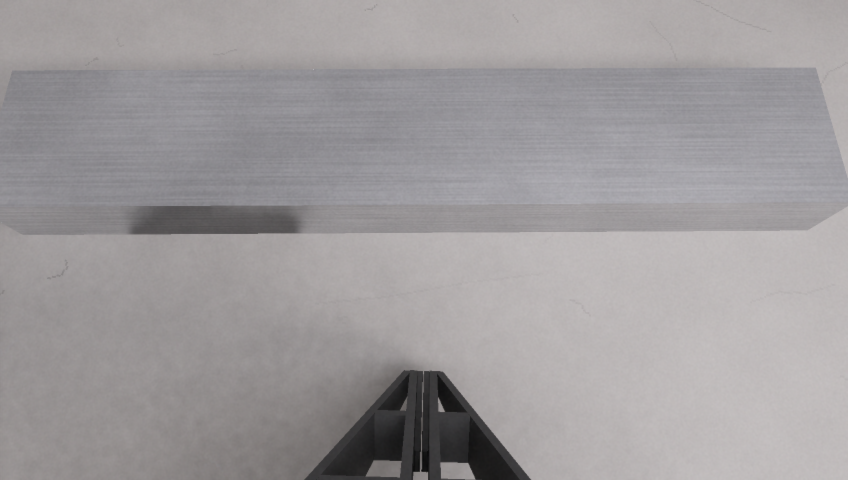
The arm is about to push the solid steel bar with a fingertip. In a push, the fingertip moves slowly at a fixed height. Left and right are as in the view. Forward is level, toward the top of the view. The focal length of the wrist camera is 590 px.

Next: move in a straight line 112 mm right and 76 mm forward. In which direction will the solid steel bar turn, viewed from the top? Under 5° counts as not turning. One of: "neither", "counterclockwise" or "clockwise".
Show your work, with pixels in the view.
The push goes from (423, 380) to (793, 122).
In the view, it goes mostly right.
The center of mass is at (416, 151).
The push's line passes below the center of mass.
Pushing right, below the center of mass, turns it counterclockwise.
Answer: counterclockwise

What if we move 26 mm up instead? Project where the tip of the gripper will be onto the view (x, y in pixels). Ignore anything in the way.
(423, 364)
